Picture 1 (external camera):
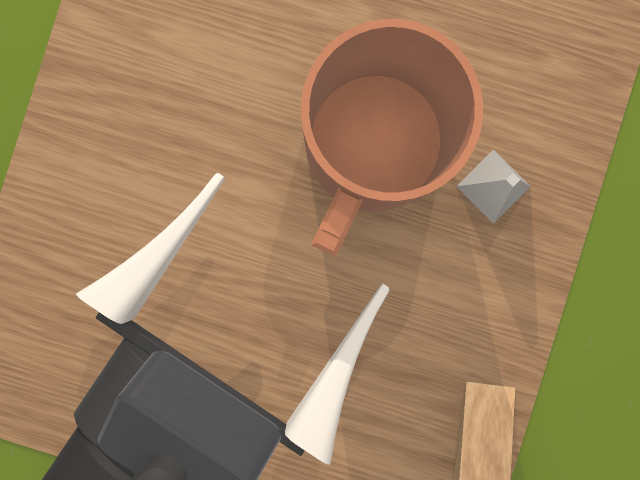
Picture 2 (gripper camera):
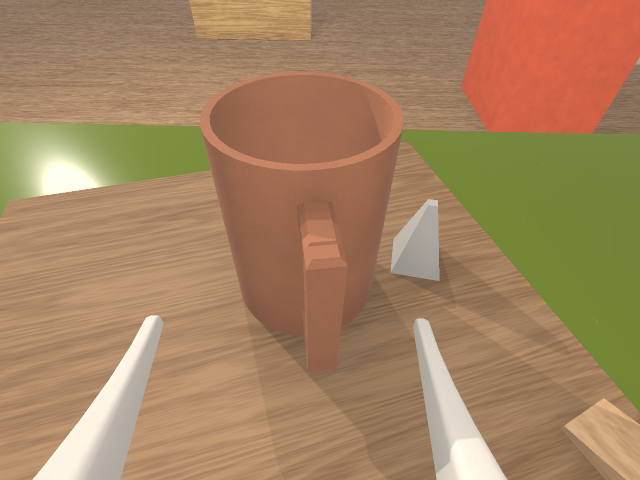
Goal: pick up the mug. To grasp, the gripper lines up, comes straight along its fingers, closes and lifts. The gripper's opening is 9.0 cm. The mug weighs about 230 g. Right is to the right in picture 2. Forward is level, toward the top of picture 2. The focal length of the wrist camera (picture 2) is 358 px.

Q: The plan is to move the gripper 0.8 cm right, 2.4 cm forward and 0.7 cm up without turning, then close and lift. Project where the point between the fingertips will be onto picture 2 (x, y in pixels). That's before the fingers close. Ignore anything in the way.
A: (311, 256)

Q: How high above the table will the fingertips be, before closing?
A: 6.2 cm

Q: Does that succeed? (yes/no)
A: yes
